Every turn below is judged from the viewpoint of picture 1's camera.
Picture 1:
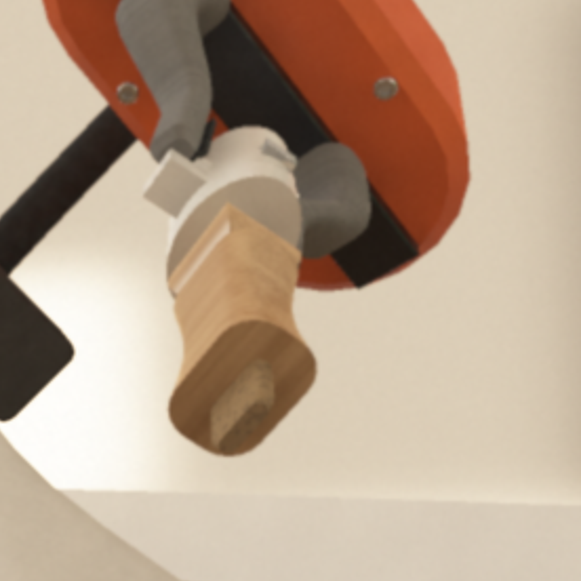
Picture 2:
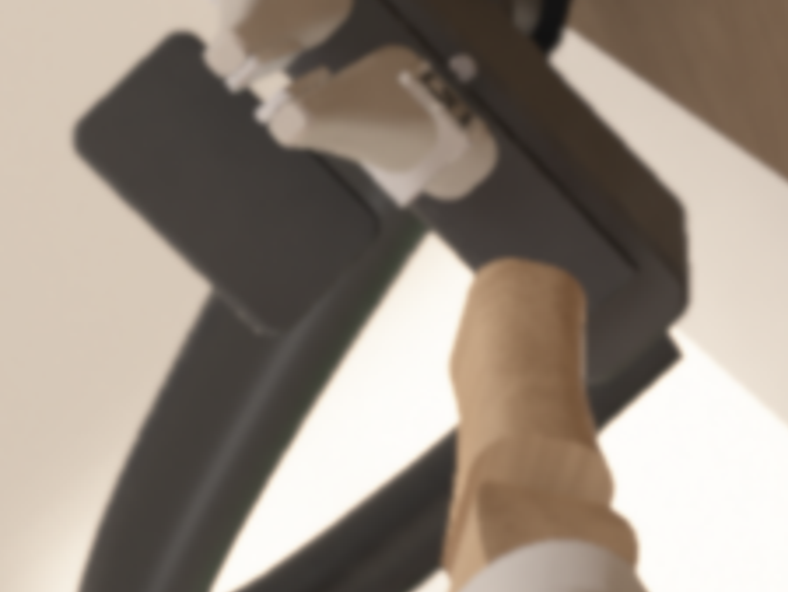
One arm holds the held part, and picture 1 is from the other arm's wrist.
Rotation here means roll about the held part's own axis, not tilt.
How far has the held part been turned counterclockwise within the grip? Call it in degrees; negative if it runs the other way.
16.1

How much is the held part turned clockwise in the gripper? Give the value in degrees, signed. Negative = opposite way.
-16.1
